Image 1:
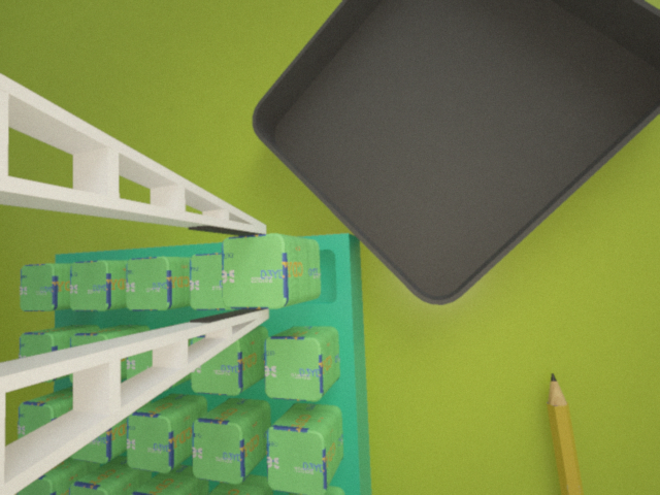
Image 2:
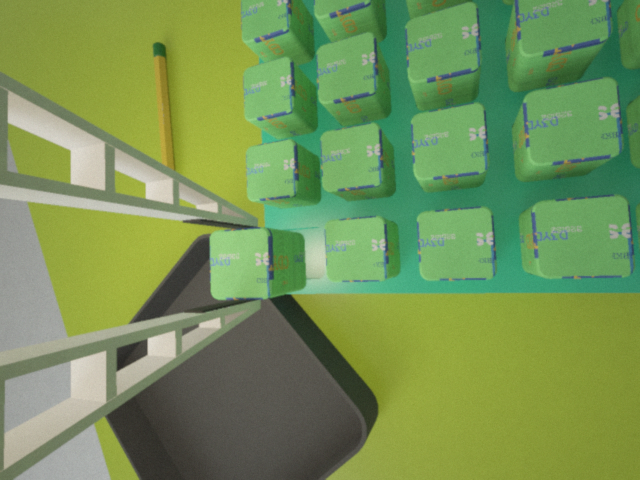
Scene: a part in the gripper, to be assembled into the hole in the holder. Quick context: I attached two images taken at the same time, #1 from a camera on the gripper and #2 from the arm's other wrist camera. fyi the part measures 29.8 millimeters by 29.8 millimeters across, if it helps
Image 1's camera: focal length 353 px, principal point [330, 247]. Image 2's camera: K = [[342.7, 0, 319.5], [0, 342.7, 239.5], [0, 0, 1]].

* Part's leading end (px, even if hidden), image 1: [293, 270]
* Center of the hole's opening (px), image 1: [310, 277]
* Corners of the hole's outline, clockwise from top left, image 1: [285, 252], [334, 249], [337, 303], [287, 304]
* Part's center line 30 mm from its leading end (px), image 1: [262, 271]
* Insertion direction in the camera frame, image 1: [0.29, 0.05, 0.95]
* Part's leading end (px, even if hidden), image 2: [280, 262]
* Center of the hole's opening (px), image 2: [300, 253]
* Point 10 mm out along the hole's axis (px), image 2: [292, 253]
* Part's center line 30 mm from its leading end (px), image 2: [249, 263]
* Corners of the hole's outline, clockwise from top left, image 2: [276, 230], [322, 226], [325, 278], [278, 279]
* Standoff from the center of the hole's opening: 25.0 mm
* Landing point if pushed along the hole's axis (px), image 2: [300, 260]
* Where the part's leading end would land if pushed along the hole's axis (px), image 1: [310, 269]
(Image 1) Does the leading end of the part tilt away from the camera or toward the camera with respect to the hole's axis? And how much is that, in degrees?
Toward, 3°
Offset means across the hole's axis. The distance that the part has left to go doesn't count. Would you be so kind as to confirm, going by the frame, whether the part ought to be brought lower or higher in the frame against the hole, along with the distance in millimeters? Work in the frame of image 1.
Lower, 4.3 mm
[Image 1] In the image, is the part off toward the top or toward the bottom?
Top
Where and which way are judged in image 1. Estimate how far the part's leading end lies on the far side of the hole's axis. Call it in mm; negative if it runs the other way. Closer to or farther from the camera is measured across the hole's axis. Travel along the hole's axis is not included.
0.0
